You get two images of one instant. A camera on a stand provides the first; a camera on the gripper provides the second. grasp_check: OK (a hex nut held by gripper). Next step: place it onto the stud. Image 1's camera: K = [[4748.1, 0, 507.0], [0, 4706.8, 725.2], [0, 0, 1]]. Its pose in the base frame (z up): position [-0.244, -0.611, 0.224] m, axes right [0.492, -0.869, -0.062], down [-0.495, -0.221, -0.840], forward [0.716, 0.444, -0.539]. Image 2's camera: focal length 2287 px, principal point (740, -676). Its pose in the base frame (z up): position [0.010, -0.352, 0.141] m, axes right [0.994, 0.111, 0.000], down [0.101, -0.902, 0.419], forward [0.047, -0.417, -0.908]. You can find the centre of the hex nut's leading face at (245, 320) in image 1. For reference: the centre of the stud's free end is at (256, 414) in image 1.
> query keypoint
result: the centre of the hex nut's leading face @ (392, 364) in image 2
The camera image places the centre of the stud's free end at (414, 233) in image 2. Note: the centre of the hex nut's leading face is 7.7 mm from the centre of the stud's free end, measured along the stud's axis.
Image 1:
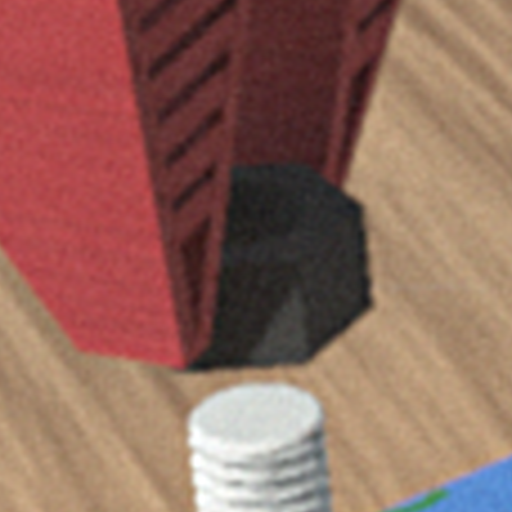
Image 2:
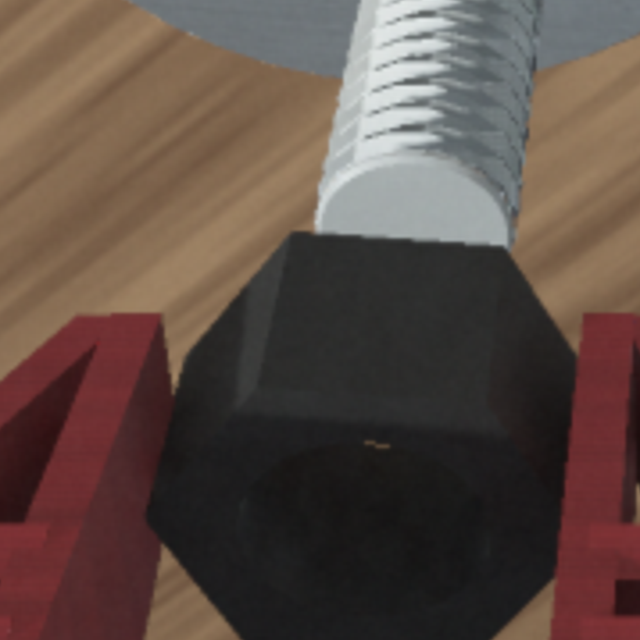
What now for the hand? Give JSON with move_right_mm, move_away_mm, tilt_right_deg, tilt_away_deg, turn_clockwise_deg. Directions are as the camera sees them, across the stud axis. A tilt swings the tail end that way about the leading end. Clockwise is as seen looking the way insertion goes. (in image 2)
{"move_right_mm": 0.0, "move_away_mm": 0.1, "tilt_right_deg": 0, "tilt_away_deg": 1, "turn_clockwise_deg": 0}

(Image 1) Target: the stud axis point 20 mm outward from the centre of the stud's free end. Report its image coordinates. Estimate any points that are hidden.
(230, 165)

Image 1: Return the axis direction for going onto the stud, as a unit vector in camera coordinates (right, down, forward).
[0.06, 0.84, 0.54]

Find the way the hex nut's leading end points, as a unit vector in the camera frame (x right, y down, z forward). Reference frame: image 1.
[0.07, 0.84, 0.53]

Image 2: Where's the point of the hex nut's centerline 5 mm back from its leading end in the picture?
(376, 459)

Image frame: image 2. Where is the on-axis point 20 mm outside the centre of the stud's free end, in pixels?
(350, 620)

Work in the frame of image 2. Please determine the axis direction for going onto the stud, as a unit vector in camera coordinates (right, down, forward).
[0.00, -0.42, 0.91]

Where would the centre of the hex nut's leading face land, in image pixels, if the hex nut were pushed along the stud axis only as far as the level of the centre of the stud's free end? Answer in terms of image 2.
(414, 232)

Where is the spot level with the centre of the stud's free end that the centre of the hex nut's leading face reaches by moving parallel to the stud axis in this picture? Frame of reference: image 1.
(255, 414)

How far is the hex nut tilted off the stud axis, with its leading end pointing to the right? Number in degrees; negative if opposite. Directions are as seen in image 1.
0
